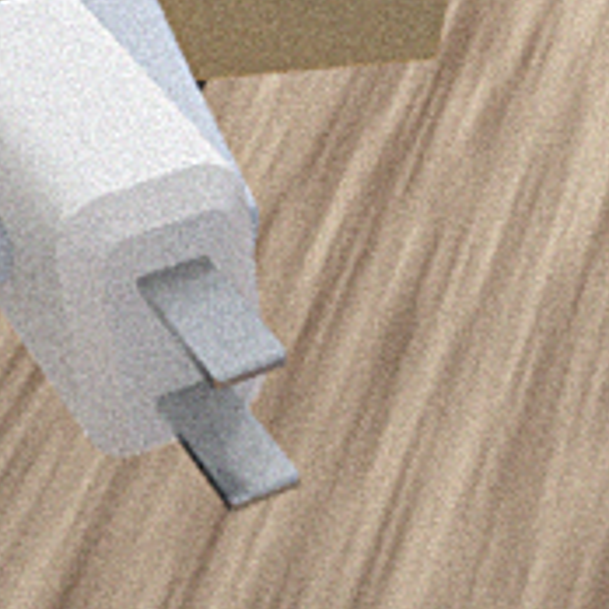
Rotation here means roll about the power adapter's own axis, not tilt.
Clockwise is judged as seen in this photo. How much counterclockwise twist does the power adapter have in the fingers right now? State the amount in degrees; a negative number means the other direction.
14
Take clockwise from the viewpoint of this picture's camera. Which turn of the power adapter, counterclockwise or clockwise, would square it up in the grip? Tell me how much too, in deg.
clockwise, 14°
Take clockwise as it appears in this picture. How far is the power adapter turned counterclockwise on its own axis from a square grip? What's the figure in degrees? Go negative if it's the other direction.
14
